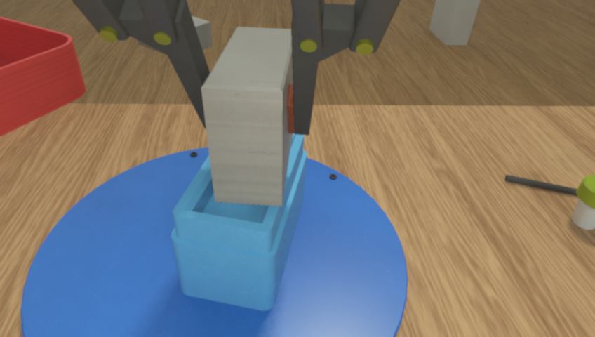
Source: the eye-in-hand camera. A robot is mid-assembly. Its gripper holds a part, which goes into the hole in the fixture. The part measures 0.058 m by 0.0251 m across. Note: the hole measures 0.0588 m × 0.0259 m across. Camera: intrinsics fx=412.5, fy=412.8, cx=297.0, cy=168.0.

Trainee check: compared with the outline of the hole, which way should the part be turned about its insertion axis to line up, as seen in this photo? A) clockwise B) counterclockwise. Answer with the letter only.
A
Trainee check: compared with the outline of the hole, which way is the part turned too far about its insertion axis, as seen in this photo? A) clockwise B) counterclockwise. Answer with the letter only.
B
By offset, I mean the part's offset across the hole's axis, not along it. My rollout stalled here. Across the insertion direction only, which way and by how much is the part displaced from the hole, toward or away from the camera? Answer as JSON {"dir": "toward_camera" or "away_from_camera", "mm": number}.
{"dir": "away_from_camera", "mm": 2}
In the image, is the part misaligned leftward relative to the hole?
No
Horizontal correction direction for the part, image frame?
left
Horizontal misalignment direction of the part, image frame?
right
